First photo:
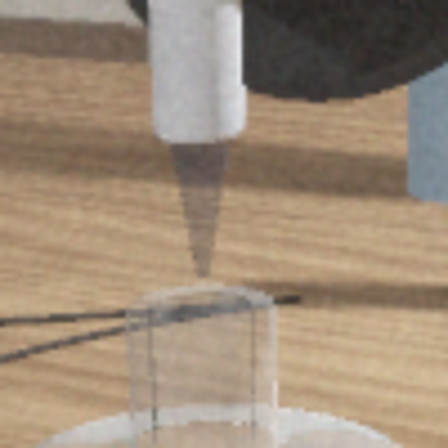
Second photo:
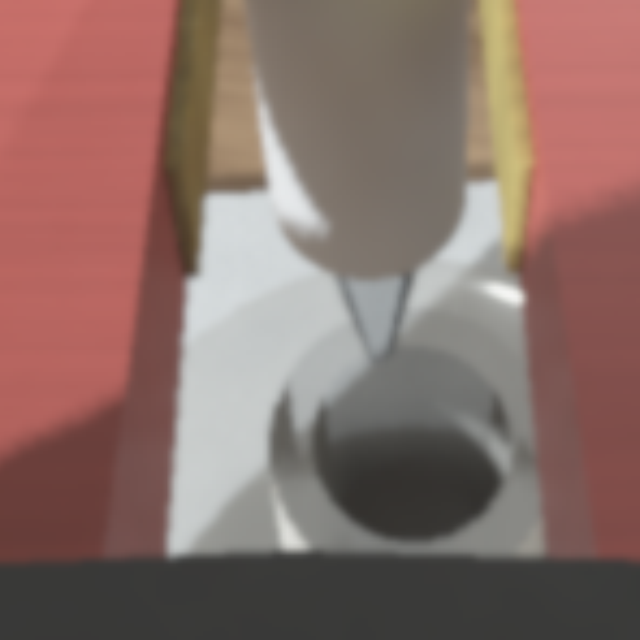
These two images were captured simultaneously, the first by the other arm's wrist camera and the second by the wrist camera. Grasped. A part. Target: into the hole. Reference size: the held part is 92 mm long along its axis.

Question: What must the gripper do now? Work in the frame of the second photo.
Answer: Shift the part 4.1 mm towards the camera. Then push it straight in.
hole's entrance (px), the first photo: (199, 306)
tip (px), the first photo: (203, 276)
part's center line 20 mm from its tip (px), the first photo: (199, 142)
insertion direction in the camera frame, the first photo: [0.07, 0.93, 0.37]
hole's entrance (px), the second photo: (411, 439)
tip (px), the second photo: (379, 352)
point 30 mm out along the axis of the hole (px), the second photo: (404, 225)
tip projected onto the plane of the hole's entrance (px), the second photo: (381, 389)
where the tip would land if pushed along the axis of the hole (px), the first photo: (204, 315)

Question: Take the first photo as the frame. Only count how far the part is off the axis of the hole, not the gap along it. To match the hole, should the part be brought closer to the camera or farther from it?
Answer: Farther

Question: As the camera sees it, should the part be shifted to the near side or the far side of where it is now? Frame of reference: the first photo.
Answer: the far side
